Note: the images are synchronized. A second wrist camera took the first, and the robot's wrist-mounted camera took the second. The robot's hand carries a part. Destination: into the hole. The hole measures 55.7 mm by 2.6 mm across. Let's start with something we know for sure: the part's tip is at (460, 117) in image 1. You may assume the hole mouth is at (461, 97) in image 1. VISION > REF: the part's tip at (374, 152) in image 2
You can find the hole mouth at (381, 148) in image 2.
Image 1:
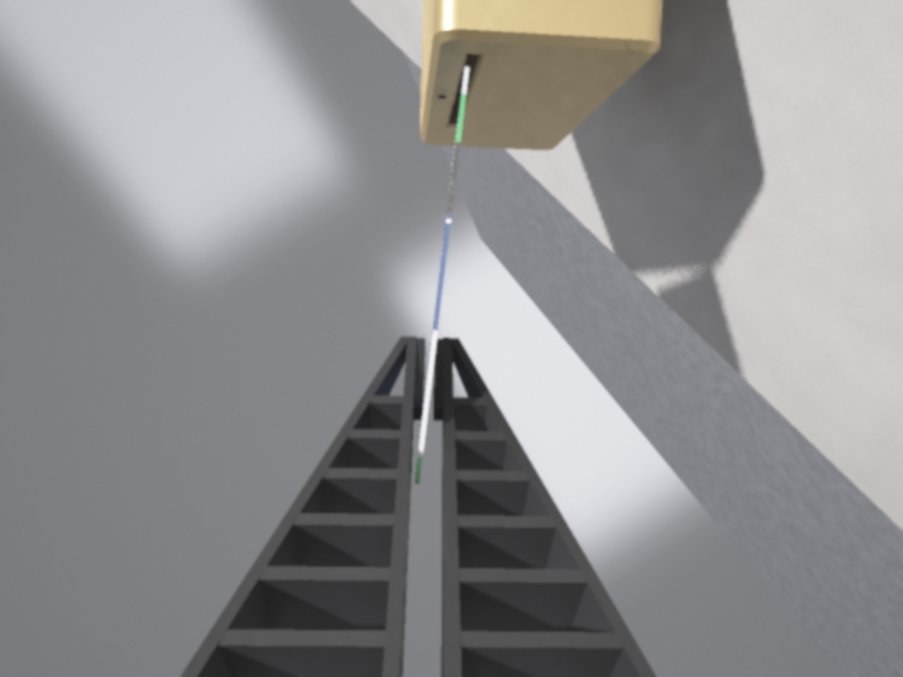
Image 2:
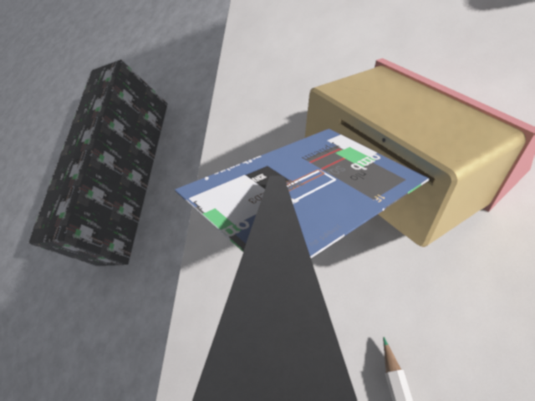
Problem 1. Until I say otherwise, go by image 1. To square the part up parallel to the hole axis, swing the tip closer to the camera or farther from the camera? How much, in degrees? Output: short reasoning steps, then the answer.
If it were straight, the part would be seen about 75° from end-on
It's seen about 68° from end-on
Its tail end leans 75 - 68 = 7° closer to the camera, so its tip points farther from the camera
Final answer: closer, 7°

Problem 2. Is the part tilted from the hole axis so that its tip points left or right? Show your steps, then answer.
Tip at (460, 117)
50 mm back along its center line: (436, 316)
If it were straight, that would be at (454, 318)
The difference has a component of 18.4 px left
At about 4.01 px/mm, that's 18.4 / 4.01 = 4.6 mm
Its tail end leans asin(4.6 / 50) = 5° that way, so its tip points right
Final answer: right

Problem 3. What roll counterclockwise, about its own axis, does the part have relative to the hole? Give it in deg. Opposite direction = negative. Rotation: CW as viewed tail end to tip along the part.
3
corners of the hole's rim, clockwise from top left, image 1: (467, 54), (480, 55), (456, 126), (447, 126)
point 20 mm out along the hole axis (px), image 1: (459, 178)
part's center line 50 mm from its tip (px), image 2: (296, 190)
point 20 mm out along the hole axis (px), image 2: (350, 163)
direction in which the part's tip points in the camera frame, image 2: [0.74, -0.36, 0.56]
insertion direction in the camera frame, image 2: [0.82, -0.38, 0.43]
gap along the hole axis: 5.0 mm
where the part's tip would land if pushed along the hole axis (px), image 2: (382, 148)
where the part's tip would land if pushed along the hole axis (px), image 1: (460, 97)
